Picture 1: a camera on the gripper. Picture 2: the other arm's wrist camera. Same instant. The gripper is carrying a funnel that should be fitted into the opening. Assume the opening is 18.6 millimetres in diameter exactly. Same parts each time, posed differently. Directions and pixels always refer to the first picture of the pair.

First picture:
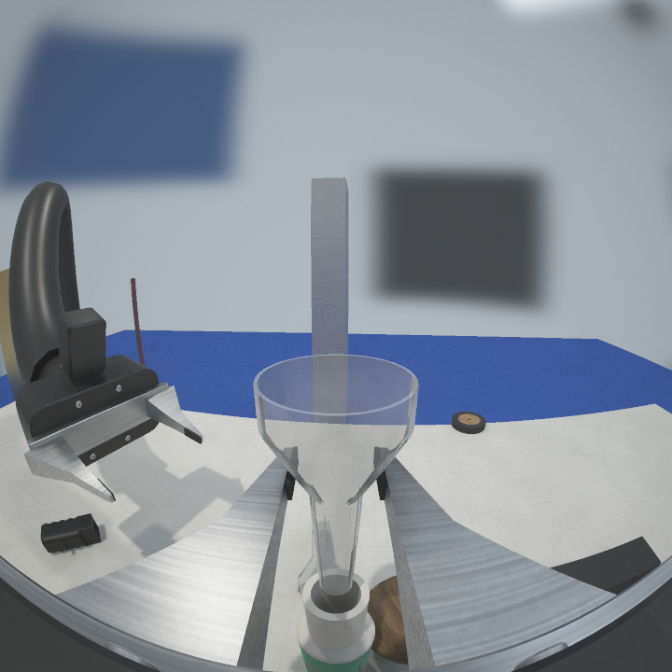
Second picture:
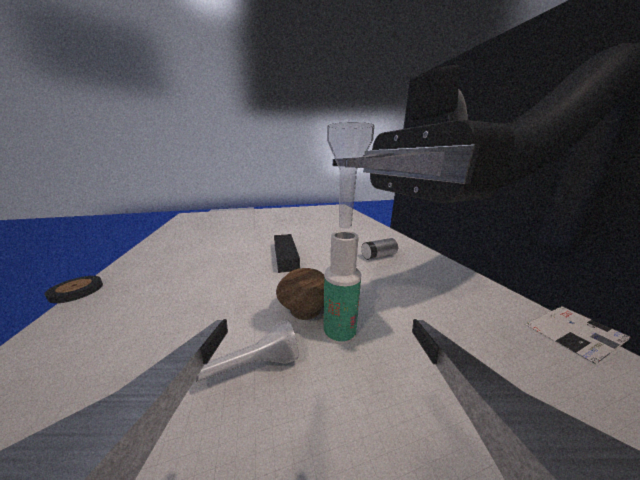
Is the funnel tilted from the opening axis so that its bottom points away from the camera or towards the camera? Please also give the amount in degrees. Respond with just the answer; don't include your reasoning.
0.0°
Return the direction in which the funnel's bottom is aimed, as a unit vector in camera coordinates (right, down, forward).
[0.00, 0.97, 0.23]

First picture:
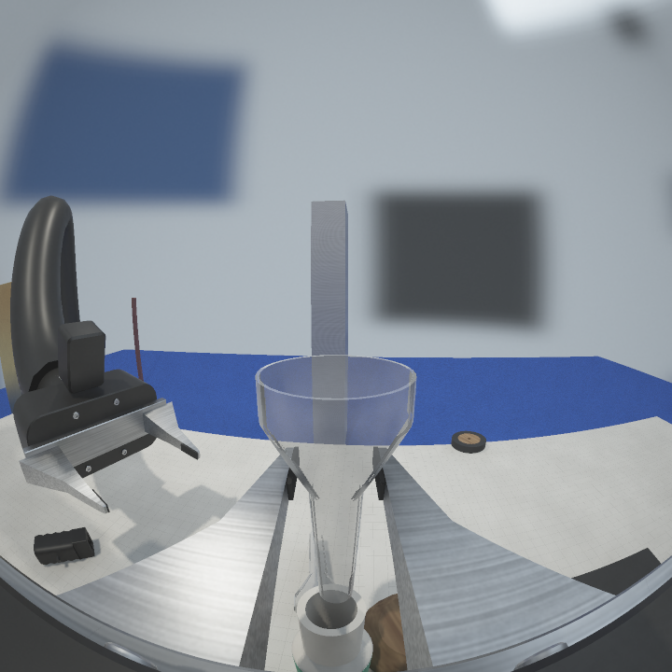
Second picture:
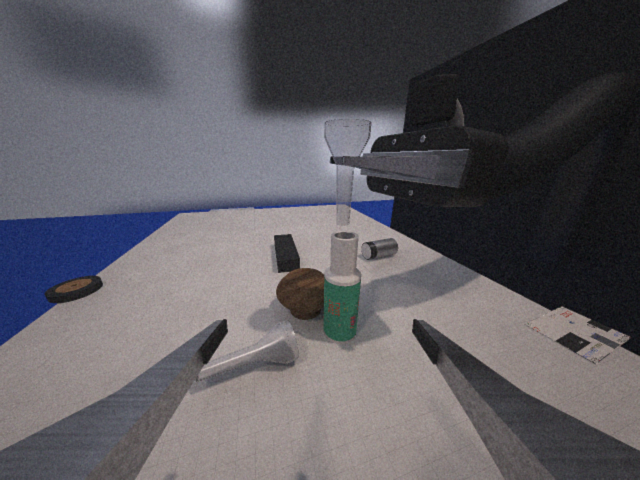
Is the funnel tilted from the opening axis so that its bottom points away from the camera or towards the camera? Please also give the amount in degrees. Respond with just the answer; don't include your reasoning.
0.0°
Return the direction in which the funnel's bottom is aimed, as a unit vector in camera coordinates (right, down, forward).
[0.00, 0.99, 0.15]

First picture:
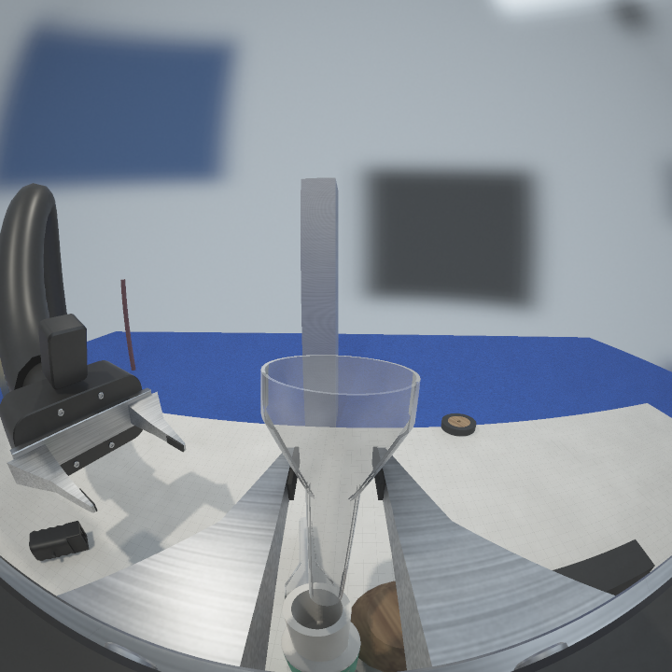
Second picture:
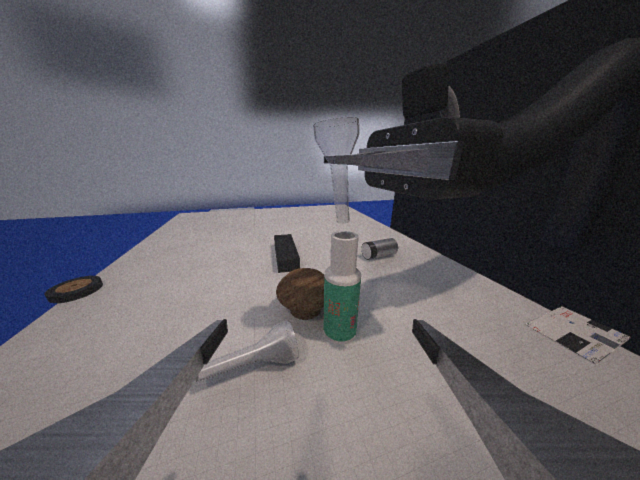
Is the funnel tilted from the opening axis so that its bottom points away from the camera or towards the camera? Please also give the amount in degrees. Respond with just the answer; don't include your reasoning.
5.6° towards
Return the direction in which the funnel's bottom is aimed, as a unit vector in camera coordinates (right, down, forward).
[-0.06, 0.99, 0.13]
